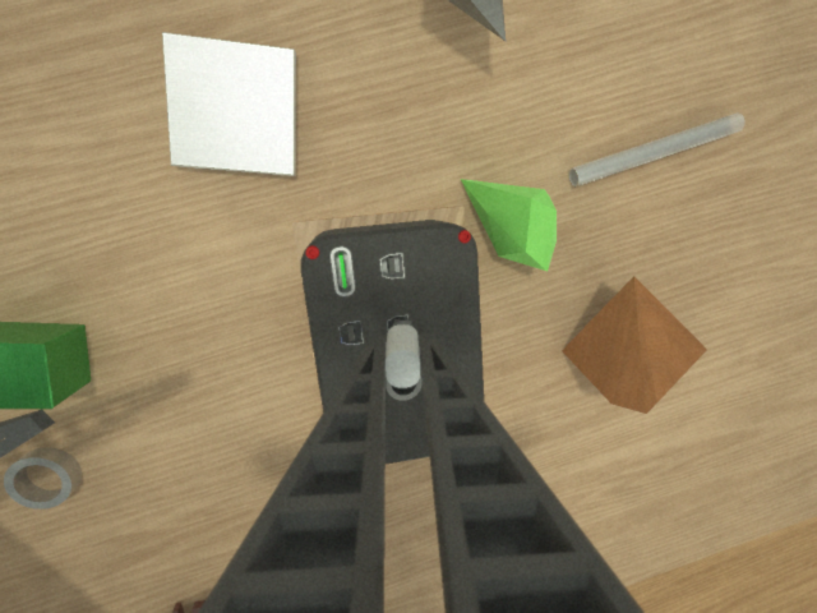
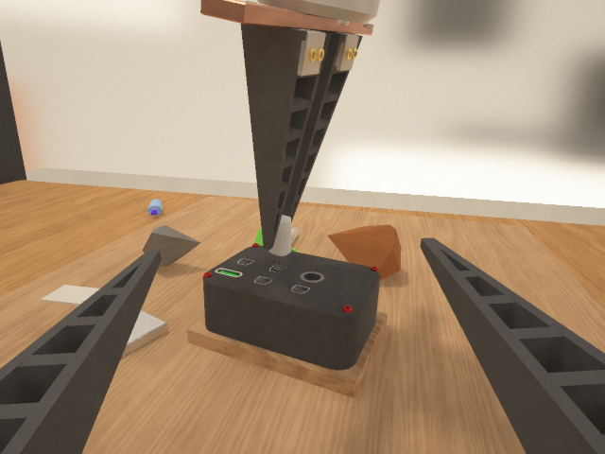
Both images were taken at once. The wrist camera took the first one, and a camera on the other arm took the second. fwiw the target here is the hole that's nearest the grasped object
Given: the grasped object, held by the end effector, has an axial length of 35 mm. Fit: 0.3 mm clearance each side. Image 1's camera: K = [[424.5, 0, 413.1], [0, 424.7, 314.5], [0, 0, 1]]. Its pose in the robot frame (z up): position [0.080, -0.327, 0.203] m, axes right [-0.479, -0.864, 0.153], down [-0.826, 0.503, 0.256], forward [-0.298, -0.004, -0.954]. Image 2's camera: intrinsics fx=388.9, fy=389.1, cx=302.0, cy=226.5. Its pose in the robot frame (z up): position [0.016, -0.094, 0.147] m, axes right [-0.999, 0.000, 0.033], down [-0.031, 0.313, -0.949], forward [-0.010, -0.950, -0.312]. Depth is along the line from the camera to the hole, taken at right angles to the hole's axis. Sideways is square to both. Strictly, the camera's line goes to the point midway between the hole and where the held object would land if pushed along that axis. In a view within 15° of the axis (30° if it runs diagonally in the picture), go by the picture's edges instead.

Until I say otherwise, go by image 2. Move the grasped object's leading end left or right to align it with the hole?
left

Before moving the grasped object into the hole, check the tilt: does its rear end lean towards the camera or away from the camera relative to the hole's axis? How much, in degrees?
towards, 8°

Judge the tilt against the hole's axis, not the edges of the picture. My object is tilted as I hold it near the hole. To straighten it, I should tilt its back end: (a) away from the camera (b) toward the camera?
a

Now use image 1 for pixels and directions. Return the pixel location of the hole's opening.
(398, 327)

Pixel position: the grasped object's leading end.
(402, 330)

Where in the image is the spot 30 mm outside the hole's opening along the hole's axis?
(409, 353)

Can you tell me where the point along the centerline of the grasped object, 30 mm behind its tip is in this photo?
(402, 362)

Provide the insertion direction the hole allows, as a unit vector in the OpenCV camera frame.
[-0.15, -0.26, 0.95]

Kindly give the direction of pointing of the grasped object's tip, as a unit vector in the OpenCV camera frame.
[-0.03, -0.32, 0.95]

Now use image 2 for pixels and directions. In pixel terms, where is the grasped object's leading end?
(279, 267)

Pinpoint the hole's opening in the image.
(277, 269)

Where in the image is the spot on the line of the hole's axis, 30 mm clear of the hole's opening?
(277, 224)

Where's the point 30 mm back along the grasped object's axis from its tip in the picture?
(279, 225)

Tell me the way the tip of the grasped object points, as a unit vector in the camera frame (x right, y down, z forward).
[-0.03, 0.90, 0.44]

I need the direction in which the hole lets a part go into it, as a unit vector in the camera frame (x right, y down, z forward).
[-0.03, 0.95, 0.31]

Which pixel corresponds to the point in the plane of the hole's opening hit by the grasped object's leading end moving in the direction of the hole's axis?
(279, 268)

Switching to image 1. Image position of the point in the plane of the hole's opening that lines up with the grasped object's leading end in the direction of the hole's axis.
(402, 329)

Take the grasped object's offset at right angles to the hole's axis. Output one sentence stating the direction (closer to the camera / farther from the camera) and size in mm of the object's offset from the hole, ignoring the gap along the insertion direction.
The object is 1.5 mm farther from the camera.

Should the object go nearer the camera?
Yes
